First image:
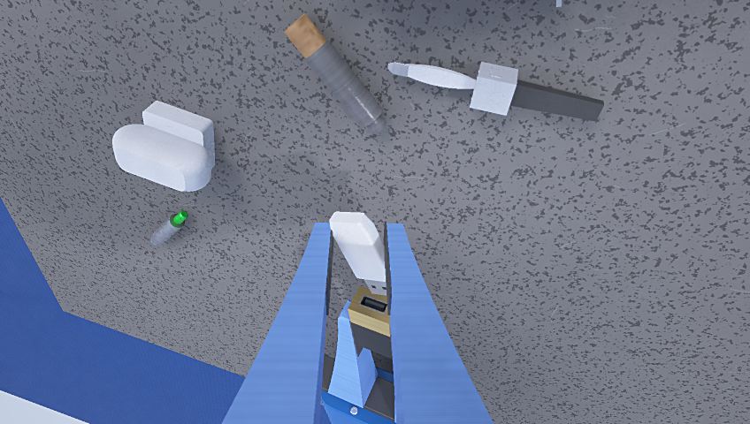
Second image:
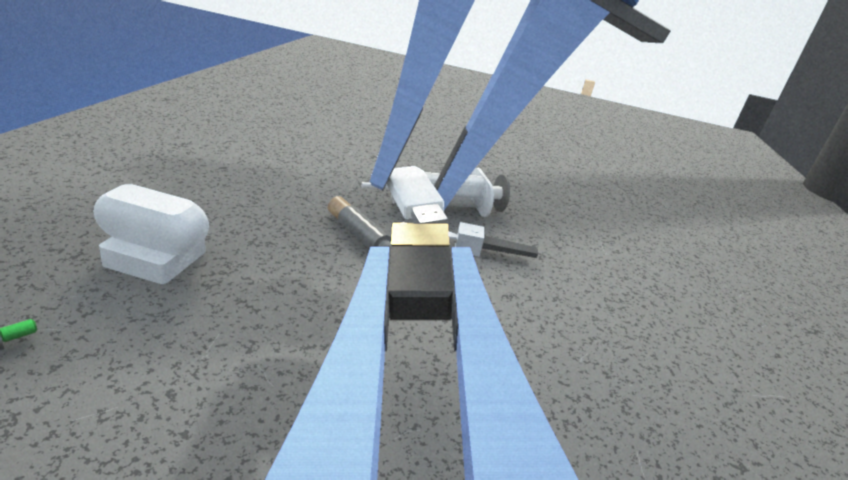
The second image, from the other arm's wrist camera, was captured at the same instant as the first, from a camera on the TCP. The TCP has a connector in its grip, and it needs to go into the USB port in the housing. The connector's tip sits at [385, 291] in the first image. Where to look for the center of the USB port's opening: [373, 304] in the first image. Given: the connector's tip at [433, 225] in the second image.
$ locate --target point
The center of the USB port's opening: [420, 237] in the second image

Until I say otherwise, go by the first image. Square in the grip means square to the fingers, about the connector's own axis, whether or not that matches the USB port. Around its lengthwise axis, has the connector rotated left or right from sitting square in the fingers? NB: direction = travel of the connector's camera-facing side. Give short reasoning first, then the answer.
Across its leading end, its midline runs from [373, 289] to [396, 293]
Square in the fingers, that would run from [372, 294] to [397, 288]
So it's rolled about 26° left
So: left

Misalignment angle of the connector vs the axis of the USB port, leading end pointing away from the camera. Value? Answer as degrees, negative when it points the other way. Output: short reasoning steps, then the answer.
Leading end at [385, 291]
30 mm back along its center line: [361, 246]
If it were straight, that would be at [381, 251]
The difference has a component of 9.8 px away from the camera
At about 1.99 px/mm, that's 9.8 / 1.99 = 4.9 mm
Its tail end leans asin(4.9 / 30) = 9° that way, so its leading end points towards the camera
So: -9

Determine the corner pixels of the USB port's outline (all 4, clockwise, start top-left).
[364, 295], [387, 304], [383, 312], [359, 304]

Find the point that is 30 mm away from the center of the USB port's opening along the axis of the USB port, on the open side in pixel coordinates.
[368, 267]

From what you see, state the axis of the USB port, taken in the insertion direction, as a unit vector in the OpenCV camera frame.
[0.06, 0.66, 0.75]

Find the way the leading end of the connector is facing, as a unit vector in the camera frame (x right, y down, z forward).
[0.33, 0.72, 0.61]

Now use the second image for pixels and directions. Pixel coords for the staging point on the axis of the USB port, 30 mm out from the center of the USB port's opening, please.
[419, 197]

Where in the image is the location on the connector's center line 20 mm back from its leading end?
[418, 200]

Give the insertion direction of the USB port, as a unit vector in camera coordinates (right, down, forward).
[0.01, 0.59, -0.81]

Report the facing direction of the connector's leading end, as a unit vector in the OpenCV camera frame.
[0.31, 0.55, -0.77]

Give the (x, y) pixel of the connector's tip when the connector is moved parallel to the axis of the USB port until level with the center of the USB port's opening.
[434, 242]

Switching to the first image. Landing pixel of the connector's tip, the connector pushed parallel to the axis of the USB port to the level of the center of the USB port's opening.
[386, 304]

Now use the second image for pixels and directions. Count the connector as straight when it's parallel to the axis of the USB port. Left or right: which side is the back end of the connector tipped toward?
Left

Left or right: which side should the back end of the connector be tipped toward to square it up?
Right

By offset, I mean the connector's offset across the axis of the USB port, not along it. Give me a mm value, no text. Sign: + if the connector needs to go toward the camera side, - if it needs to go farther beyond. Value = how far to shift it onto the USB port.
2.2

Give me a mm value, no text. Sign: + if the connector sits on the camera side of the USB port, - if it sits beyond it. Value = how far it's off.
-2.2

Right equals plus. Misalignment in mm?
5.5 mm
